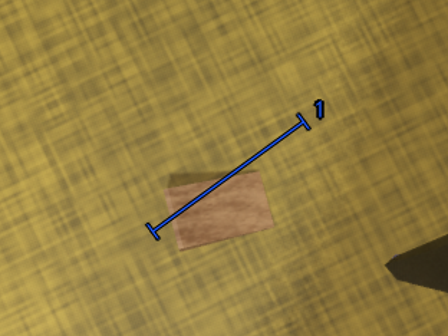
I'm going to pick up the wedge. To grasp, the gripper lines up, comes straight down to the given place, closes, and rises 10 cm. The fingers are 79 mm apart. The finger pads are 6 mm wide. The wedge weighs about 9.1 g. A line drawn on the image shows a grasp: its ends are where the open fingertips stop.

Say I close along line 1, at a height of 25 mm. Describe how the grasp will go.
The fingers miss it, and close on air.
